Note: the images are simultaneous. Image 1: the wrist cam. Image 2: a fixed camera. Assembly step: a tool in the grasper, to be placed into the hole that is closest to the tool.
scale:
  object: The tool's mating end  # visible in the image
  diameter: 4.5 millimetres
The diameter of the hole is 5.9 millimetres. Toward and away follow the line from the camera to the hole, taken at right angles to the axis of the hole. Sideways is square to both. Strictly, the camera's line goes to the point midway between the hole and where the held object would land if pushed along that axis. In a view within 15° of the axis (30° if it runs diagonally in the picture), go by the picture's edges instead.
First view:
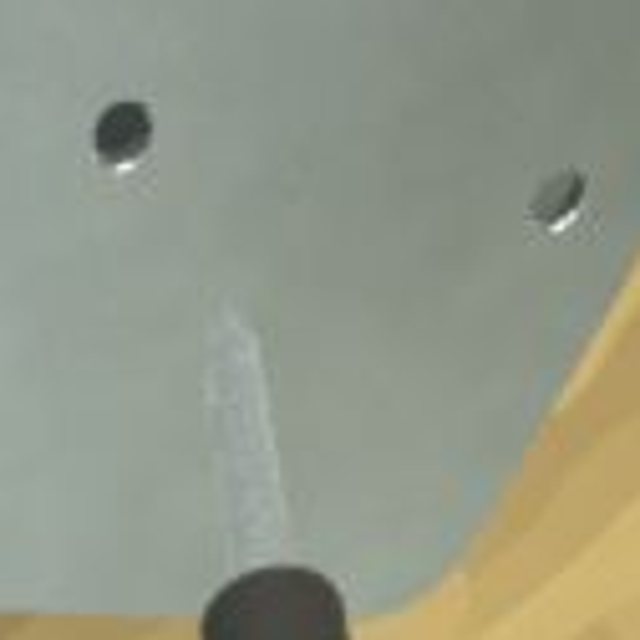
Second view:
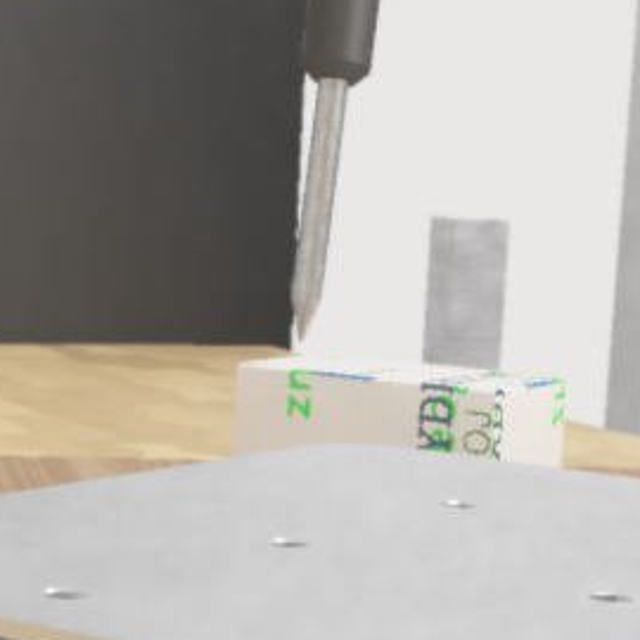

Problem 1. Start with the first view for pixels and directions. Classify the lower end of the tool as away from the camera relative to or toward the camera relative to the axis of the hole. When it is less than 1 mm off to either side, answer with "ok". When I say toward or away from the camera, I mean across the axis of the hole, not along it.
ok

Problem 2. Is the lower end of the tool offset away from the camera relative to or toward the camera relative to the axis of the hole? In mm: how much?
Toward, 0.1 mm
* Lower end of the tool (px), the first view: (222, 306)
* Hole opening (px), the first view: (123, 135)
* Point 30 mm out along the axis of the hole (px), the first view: (224, 313)
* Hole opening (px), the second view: (289, 543)
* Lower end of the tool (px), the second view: (300, 342)
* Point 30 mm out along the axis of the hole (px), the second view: (300, 336)
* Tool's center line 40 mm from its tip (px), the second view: (335, 66)
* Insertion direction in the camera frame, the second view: [-0.05, 0.98, 0.19]
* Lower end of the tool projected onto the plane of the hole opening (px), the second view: (290, 543)
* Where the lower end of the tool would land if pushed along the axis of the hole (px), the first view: (123, 134)
